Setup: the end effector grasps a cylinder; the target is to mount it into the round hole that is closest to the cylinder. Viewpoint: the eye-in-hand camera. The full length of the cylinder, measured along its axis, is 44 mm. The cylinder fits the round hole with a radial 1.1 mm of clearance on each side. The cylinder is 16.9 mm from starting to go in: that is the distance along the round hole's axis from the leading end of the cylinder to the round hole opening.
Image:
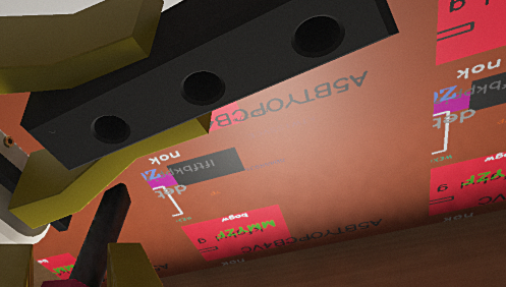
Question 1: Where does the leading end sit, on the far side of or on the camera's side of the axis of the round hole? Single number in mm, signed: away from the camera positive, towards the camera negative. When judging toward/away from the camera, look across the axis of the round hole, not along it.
3.3

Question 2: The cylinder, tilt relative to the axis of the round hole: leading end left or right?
right

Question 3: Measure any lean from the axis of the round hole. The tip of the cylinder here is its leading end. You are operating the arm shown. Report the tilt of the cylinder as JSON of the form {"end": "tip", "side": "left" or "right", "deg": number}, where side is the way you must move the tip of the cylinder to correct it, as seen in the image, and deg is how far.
{"end": "tip", "side": "left", "deg": 11.0}

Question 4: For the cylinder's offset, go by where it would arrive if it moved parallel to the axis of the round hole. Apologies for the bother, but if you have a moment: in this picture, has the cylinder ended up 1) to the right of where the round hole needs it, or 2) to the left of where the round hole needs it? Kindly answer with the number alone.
1

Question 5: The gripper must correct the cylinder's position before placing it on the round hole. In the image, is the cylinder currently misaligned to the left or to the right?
To the right

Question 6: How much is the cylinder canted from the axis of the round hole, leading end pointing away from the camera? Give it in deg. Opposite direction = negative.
-1.2
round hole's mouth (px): (110, 130)
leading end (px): (122, 185)
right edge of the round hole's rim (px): (127, 132)
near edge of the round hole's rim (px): (112, 117)
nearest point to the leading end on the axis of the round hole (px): (103, 174)
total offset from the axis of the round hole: 6.3 mm
